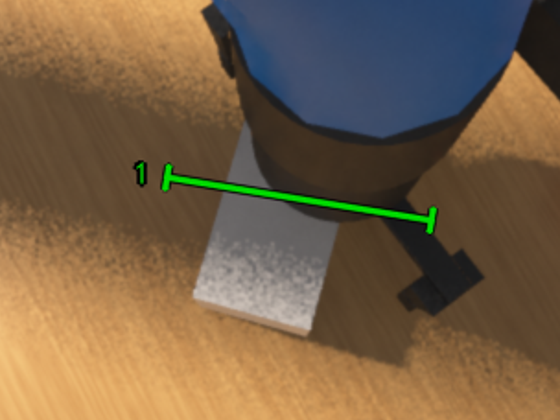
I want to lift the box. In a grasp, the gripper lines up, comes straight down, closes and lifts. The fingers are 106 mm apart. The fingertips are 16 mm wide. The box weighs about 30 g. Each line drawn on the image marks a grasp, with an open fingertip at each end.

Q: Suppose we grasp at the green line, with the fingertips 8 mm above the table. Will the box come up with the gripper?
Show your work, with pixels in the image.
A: Open fingertips: (167, 177) and (431, 220)
Way in: clear.
The fingers overlap it by 32 mm from their tips.
Width at the pads: 45 mm
Once gripped, the pads press on it about 5° from head-on.
Weight: about 30 g
Center of mass: (276, 232), 17 mm horizontally from the middle of where it's gripped
The pads can hold that.
Answer: Yes
